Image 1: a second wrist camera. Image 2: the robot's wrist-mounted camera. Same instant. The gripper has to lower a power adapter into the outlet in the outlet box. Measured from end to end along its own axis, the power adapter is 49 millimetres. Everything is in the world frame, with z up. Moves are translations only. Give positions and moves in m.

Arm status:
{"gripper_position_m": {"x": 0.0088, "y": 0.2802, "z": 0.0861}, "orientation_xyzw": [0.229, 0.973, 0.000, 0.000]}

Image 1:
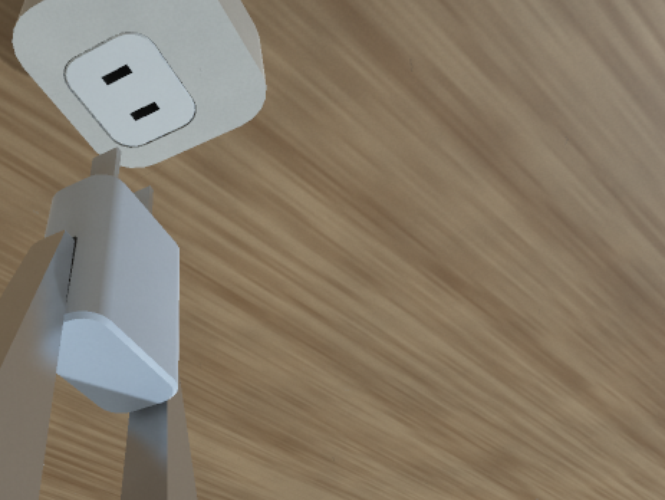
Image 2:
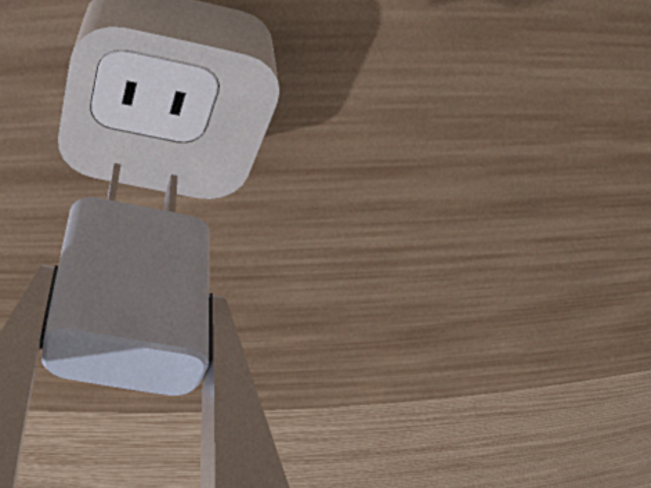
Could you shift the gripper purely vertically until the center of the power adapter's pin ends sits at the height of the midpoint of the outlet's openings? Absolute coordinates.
{"x": 0.0088, "y": 0.2802, "z": 0.0557}
